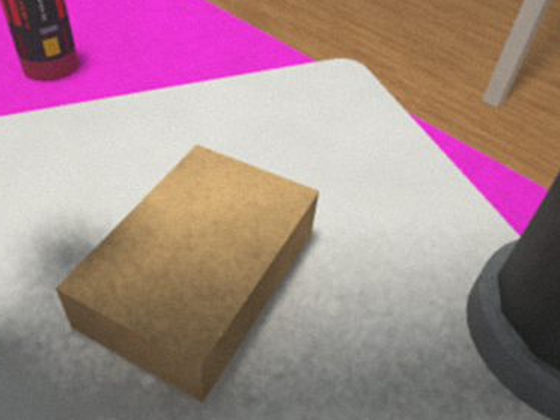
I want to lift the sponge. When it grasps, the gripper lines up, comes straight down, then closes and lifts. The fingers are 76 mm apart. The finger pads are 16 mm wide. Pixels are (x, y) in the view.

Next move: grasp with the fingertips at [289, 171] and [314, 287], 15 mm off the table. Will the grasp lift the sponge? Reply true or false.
false
